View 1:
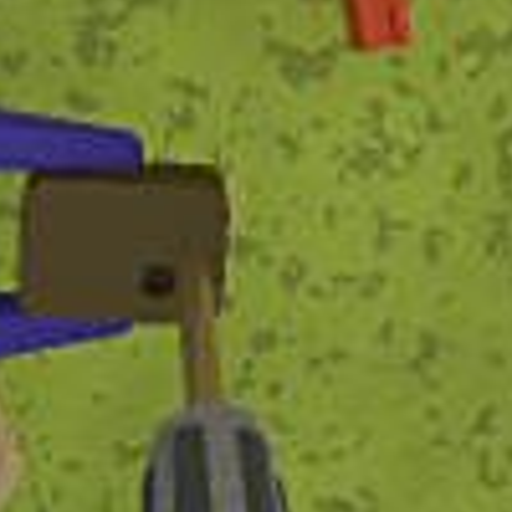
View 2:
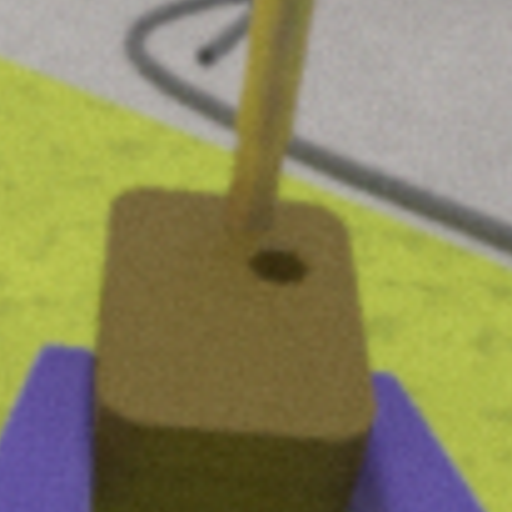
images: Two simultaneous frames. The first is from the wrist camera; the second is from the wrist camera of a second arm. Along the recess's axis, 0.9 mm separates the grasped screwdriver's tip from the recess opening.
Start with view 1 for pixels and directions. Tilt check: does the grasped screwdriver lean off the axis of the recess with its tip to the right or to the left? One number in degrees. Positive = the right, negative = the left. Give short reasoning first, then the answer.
Tip at (192, 270)
50 mm back along its center line: (203, 386)
If it were straight, that would be at (199, 389)
The difference has a component of 3.8 px to the right
At about 7.62 px/mm, that's 3.8 / 7.62 = 0.5 mm
Its tail end leans asin(0.5 / 50) = 1° that way, so its tip points to the left
Answer: -1
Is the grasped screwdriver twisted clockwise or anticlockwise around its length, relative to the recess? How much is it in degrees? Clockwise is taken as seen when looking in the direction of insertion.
Unclear from this view: probably between 6 deg anticlockwise and 38 deg anticlockwise. I'd look again from closer, or from another side.
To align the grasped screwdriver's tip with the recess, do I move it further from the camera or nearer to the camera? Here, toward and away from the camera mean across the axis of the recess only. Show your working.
View 1: tip at (192, 270), recess at (158, 282)
View 2: tip at (249, 218), recess at (278, 262)
Let g be the gap along the axis, d the offset away from view 1's camera, and s the offset to the right in view 1
s ≈ 5.5 mm
In view 1 it looks -2.0 mm out along the axis: 0.32 g + 0.95 d - 0.03 s = -2.0
In view 2 it looks 3.5 mm out along the axis: 0.8 g + 0.15 d + 0.57 s = 3.5
Solving: g = 0.9 mm, d = -2.2 mm
Answer: Further
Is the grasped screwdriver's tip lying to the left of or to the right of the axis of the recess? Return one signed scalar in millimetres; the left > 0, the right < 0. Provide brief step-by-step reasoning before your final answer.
Tip at (192, 270), recess at (158, 282)
Gap along the axis ≈ 0.9 mm
Pushed straight in, it lands at (192, 268)
Its miss has a component of 33.8 px to the right
Scale that way ≈ 6.16 px/mm
Offset = 33.8 / 6.16 = 5.5 mm
Answer: -5.5
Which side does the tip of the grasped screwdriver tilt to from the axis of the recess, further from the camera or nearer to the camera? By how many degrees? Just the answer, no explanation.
Further, 1 deg
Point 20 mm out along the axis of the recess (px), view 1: (158, 324)
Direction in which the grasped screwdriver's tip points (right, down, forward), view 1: [-0.07, -0.48, 0.87]
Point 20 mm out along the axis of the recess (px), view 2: (314, 78)
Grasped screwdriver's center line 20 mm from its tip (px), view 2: (279, 35)
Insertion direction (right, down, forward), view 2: [-0.13, 0.77, 0.62]
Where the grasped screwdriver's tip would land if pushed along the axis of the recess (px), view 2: (248, 226)
